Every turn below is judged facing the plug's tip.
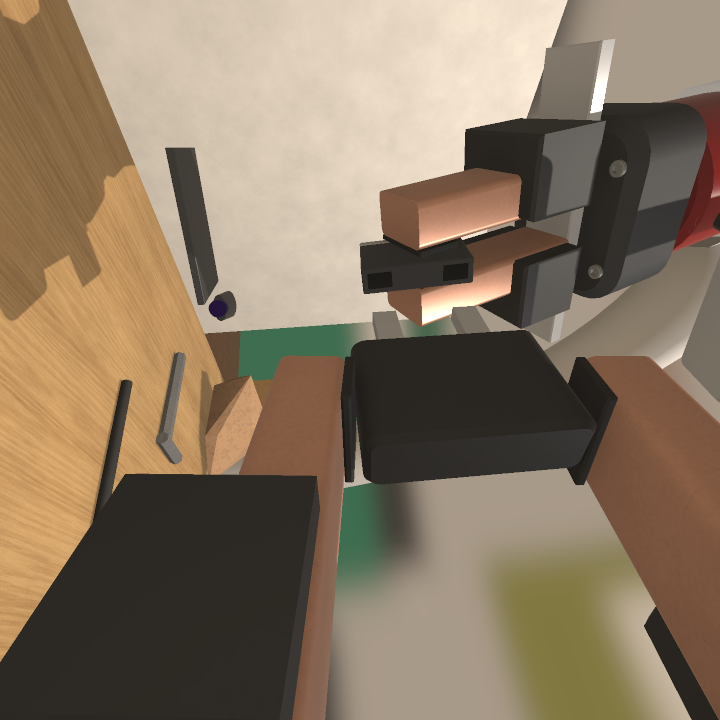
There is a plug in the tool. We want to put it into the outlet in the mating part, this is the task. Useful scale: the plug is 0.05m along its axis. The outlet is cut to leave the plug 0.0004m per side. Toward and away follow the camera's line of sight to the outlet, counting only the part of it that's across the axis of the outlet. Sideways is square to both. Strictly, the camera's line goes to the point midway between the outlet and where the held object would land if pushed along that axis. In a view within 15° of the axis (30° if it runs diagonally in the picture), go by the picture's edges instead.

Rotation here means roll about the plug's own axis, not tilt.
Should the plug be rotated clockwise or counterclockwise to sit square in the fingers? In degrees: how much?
0 deg
